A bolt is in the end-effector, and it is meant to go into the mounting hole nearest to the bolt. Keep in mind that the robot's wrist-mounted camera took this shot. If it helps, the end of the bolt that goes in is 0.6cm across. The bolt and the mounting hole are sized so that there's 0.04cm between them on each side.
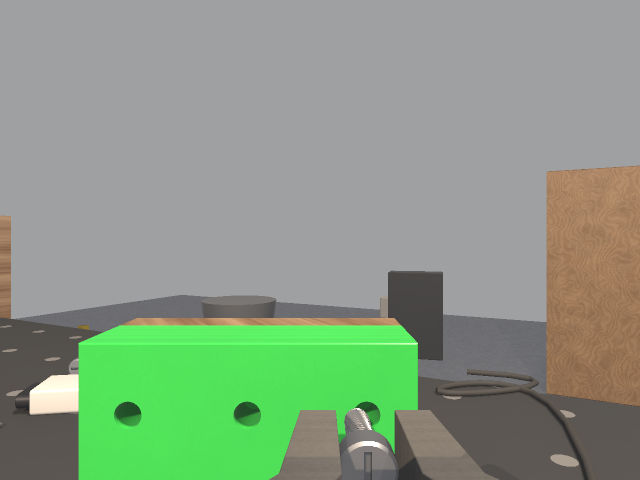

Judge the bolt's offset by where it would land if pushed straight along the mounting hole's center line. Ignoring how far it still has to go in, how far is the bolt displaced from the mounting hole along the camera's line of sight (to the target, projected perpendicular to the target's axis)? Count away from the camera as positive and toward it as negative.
-1 mm
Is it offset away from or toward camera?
Toward
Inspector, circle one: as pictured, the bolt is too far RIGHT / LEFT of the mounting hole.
Left
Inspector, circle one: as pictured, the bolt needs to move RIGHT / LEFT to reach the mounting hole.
Right
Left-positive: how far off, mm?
3 mm
